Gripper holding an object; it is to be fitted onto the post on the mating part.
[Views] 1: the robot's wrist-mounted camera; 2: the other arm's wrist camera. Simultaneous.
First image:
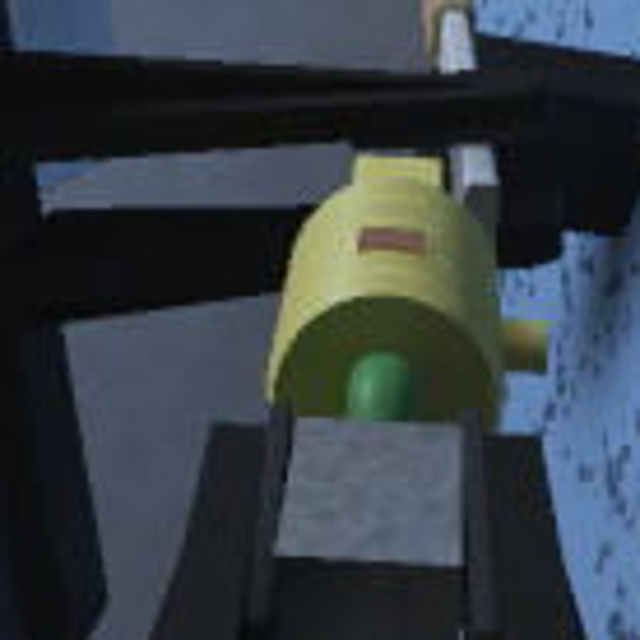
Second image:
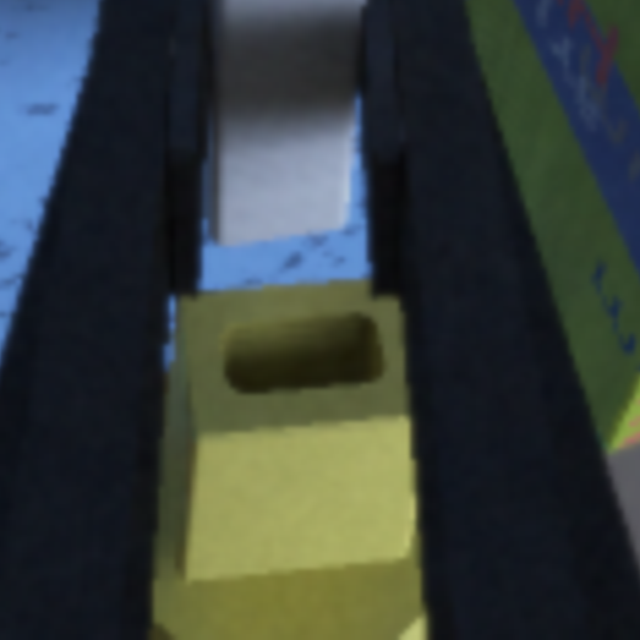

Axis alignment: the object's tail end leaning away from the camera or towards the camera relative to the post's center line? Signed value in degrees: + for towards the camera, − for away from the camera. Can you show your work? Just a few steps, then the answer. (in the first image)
Leading end at (398, 218)
50 mm back along its center line: (373, 549)
If it were straight, that would be at (403, 514)
The difference has a component of 34.9 px away from the camera
At about 13.11 px/mm, that's 34.9 / 13.11 = 2.7 mm
Its tail end leans asin(2.7 / 50) = 3° that way, so its leading end points towards the camera
Answer: -3
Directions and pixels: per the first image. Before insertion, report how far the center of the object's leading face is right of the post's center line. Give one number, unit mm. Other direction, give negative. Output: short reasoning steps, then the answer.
Leading end at (398, 218), post at (479, 222)
Gap along the axis ≈ 0.7 mm
Pushed straight on, it lands at (398, 216)
Its miss has a component of 80.7 px left
Scale that way ≈ 10.0 px/mm
Offset = 80.7 / 10.0 = 8.1 mm
Answer: -8.1
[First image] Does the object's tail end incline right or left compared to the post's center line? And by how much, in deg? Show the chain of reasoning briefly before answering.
Leading end at (398, 218)
50 mm back along its center line: (373, 549)
If it were straight, that would be at (403, 514)
The difference has a component of 33.1 px left
At about 14.77 px/mm, that's 33.1 / 14.77 = 2.2 mm
Its tail end leans asin(2.2 / 50) = 3° that way, so its leading end points right
Answer: Left, 3°
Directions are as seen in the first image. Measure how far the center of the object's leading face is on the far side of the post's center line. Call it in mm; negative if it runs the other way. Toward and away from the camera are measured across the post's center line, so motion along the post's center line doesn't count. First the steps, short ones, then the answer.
The first image: leading end at (398, 218), post at (479, 222)
The second image: leading end at (303, 352), post at (275, 210)
Let g be the gap along the axis, d the offset away from the first image's camera, and s the offset to the right in the first image
s ≈ -8.1 mm
In the first image it looks -1.4 mm out along the axis: 0.4 g + 0.92 d + 0.06 s = -1.4
In the second image it looks 7.0 mm out along the axis: 0.55 g + 0.07 d - 0.83 s = 7.0
Solving: g = 0.7 mm, d = -1.3 mm
Answer: -1.3
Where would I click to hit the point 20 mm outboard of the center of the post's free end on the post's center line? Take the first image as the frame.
(493, 313)
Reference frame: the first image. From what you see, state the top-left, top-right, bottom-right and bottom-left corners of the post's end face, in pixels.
(465, 181), (500, 184), (493, 261), (459, 259)
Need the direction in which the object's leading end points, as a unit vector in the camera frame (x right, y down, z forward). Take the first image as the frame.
[0.08, -0.29, 0.96]
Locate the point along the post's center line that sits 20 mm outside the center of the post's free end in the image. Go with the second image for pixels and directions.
(267, 398)
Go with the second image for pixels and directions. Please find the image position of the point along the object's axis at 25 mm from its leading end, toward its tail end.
(268, 599)
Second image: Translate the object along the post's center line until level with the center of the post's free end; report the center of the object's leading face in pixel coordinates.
(303, 345)
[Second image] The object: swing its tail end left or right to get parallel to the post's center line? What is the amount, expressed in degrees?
Right, 3°
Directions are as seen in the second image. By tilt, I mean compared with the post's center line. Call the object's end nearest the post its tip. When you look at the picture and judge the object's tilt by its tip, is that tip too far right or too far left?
The tip is too far right.
